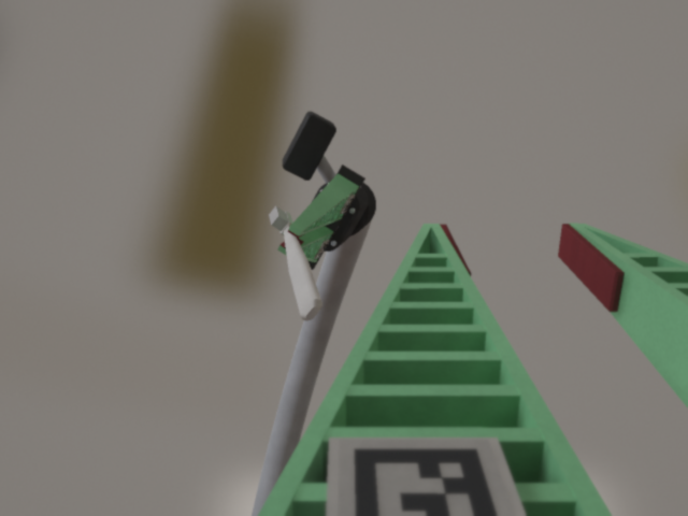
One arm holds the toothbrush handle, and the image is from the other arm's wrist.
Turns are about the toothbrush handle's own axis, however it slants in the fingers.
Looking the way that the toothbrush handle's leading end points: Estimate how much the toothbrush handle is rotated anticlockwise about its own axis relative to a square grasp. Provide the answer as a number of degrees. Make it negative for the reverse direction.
10
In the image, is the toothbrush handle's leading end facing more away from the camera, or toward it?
toward
